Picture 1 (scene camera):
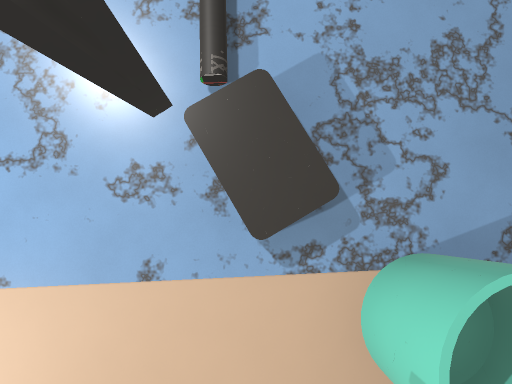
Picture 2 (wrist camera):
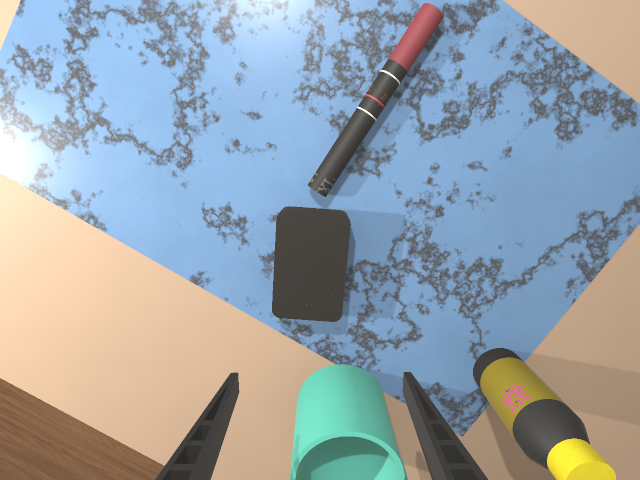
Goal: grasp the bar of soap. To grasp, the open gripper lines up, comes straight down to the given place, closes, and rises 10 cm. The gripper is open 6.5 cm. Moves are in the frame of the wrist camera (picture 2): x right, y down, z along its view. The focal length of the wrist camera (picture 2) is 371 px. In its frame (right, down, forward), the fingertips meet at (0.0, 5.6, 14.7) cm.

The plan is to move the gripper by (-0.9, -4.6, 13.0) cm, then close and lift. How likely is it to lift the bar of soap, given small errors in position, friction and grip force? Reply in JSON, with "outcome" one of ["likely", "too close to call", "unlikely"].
{"outcome": "likely"}

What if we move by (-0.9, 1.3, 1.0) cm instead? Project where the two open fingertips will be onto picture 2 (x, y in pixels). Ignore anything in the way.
(222, 403) and (375, 402)

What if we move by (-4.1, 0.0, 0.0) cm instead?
(135, 382) and (299, 382)

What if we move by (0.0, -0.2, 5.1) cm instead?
(259, 341) and (381, 341)

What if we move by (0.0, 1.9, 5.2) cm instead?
(259, 380) and (381, 380)

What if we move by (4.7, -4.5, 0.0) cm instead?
(358, 269) and (522, 269)

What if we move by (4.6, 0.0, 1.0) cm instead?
(352, 374) and (506, 373)

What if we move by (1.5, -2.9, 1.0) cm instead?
(280, 305) and (433, 305)

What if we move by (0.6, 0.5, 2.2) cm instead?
(262, 374) and (405, 374)
